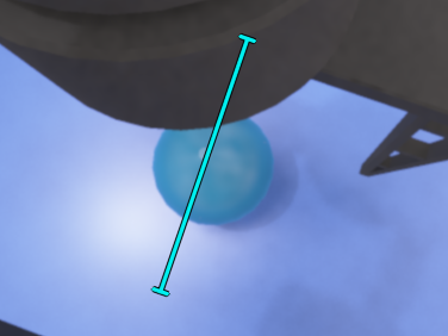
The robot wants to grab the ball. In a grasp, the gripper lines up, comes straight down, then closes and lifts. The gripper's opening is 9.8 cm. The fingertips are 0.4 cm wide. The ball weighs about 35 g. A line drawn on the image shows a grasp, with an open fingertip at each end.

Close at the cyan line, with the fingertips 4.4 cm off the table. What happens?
It slips out of the fingers as they lift.
